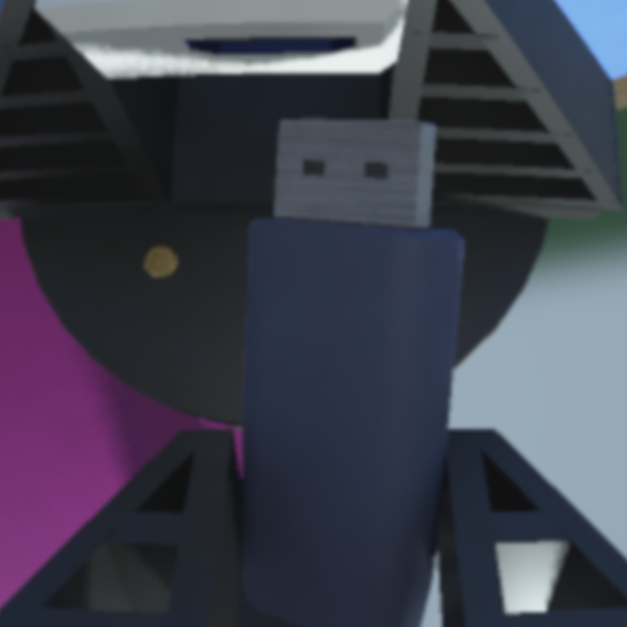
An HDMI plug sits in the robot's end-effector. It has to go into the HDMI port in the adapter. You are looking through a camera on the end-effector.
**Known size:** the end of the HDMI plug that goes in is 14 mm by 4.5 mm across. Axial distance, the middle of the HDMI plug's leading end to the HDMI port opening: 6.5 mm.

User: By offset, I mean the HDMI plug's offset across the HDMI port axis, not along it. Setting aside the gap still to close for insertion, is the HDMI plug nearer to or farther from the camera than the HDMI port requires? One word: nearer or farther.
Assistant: farther

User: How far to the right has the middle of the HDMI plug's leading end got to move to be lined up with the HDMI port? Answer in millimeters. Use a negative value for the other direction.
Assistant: -7.8

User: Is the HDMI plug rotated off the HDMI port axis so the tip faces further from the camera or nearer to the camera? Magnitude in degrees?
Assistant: Nearer, 8°

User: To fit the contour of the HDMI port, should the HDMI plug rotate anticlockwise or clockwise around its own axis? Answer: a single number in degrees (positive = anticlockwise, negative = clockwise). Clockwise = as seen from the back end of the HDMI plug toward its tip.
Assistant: -30

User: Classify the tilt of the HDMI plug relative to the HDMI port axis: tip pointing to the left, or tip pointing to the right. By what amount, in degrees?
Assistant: Right, 3°
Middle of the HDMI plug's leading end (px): (360, 122)
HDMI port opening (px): (271, 45)
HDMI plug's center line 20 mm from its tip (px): (346, 347)
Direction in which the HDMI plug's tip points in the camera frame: [0.06, -0.97, -0.24]
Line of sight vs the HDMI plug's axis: 85°
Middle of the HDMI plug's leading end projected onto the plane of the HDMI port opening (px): (361, 52)
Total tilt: 8°
